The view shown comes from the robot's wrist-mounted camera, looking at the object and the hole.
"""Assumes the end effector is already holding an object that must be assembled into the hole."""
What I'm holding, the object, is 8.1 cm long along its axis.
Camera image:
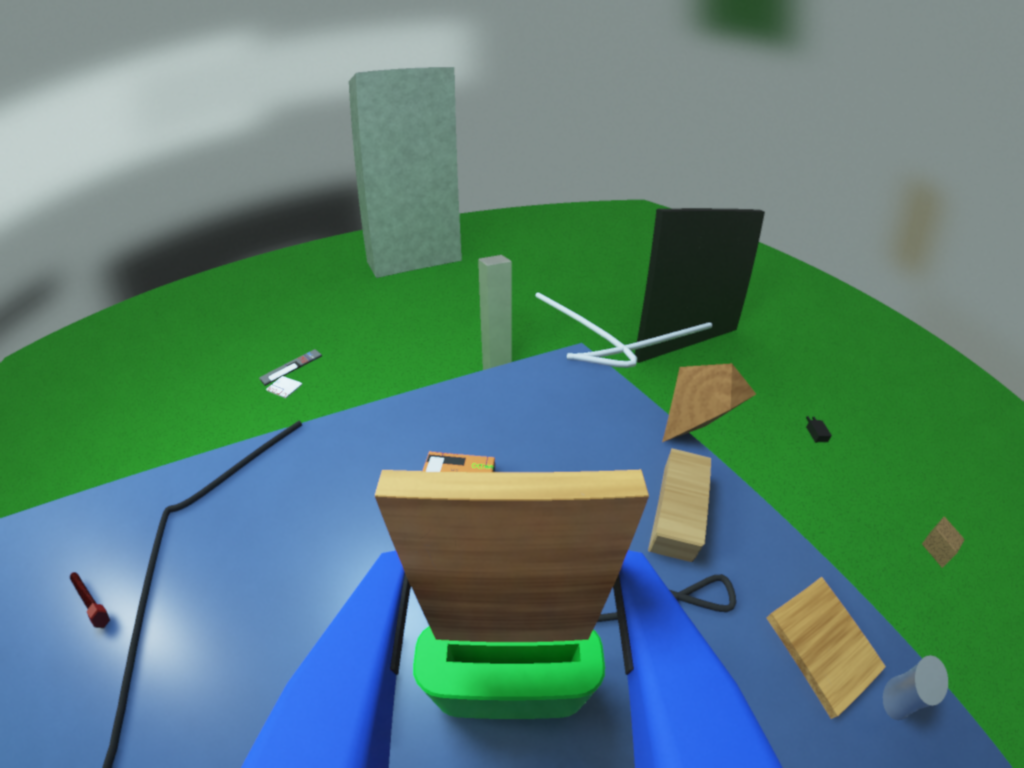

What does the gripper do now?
Shift the object 0.5 mm right. Then push it straight in.
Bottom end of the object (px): [512, 633]
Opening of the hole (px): [513, 654]
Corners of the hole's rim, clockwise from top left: [447, 643], [579, 643], [580, 661], [445, 661]
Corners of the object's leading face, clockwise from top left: [437, 622], [586, 622], [588, 640], [435, 640]
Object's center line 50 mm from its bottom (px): [511, 566]
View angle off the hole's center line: 17°
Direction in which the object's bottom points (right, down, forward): [0.00, 0.81, 0.59]
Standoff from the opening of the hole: 27.2 mm
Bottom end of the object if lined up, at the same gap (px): [513, 632]
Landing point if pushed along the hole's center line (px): [512, 655]
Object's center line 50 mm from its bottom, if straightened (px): [512, 566]
